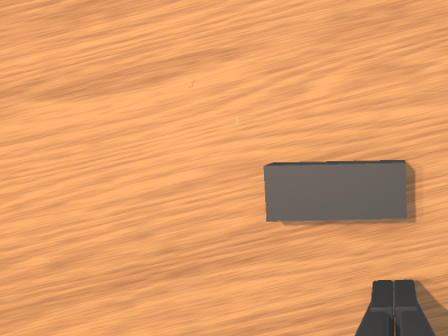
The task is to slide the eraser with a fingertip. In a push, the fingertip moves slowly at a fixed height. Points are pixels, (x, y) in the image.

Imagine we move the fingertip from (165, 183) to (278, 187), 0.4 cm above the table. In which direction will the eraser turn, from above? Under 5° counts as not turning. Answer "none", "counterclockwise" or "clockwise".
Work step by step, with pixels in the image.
In the image, it goes mostly right.
The center of mass is at (337, 189).
The push's line passes through the center of mass.
Pushing right, through the center of mass, slides it with almost no turn.
Answer: none
